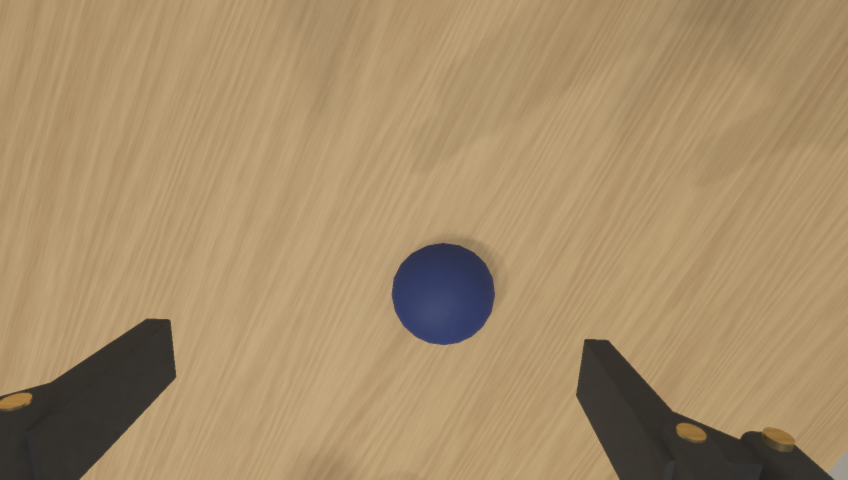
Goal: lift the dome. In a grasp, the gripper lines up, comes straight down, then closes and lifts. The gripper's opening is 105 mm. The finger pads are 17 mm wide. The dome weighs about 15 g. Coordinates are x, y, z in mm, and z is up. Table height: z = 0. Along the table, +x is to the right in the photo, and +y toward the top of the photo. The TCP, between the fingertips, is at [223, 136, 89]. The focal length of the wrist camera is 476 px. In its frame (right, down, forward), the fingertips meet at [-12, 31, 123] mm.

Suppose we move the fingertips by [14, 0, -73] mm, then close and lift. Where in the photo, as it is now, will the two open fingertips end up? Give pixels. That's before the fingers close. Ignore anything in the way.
[300, 262] and [558, 274]

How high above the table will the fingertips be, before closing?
16 mm

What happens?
It slips out of the fingers as they lift.
